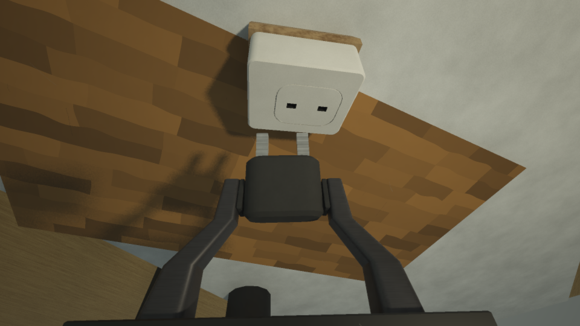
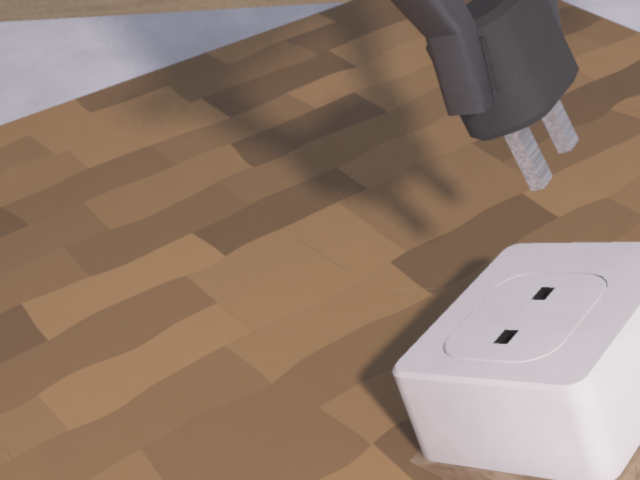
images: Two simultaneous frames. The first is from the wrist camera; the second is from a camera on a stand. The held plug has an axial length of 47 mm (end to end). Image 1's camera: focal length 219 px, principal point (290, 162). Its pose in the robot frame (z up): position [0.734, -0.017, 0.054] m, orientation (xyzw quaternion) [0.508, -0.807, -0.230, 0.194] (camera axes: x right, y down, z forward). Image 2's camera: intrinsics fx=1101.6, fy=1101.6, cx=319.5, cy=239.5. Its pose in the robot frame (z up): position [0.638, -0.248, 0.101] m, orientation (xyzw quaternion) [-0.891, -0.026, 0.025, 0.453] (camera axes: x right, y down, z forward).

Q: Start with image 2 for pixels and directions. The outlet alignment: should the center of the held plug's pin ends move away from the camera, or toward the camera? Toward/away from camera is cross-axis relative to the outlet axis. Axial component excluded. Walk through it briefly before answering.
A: Image 2: tip at (556, 165), outlet at (525, 314)
Image 1: tip at (282, 134), outlet at (307, 107)
Let g be the gap along the axis, d the offset away from image 2's camera, and s the offset to the right in image 2
s ≈ 19.2 mm
In image 2 it looks 35.0 mm out along the axis: 0.88 g + 0.47 d - 0.02 s = 35.0
In image 1 it looks -15.1 mm across the axis (right is positive): -0.95 d - 0.31 s = -15.1
Solving: g = 35.1 mm, d = 9.6 mm
Answer: toward
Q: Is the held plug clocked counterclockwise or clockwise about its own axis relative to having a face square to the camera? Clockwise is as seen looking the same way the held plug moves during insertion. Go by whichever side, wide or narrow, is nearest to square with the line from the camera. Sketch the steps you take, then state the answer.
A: Across its tip, its midline runs from (549, 167) to (563, 163)
Square to the camera, that would run from (549, 169) to (563, 162)
So it's rolled about 28° clockwise
Answer: clockwise
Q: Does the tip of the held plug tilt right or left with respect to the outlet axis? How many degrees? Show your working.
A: Tip at (556, 165)
30 mm back along its center line: (507, 65)
If it were straight, that would be at (525, 60)
The difference has a component of 18.9 px left
At about 4.0 px/mm, that's 18.9 / 4.0 = 4.7 mm
Its tail end leans asin(4.7 / 30) = 9° that way, so its tip points right
Answer: right, 9 deg
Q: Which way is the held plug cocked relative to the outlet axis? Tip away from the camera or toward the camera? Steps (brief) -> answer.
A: If it were straight, the held plug would be seen about 69° from end-on
It's seen about 73° from end-on
Its tail end leans 73 - 69 = 4° away from the camera, so its tip points toward the camera
Answer: toward
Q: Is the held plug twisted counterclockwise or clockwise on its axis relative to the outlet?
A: counterclockwise
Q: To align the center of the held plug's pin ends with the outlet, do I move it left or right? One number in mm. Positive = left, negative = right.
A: 19.2
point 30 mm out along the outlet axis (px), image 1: (310, 141)
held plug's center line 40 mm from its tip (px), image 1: (283, 205)
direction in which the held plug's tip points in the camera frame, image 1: [-0.03, -0.92, 0.38]
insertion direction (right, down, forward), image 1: [-0.02, -0.84, 0.54]
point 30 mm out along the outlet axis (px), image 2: (494, 217)
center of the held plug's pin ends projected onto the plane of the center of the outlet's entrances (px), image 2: (589, 279)
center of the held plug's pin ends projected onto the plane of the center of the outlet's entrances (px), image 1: (282, 92)
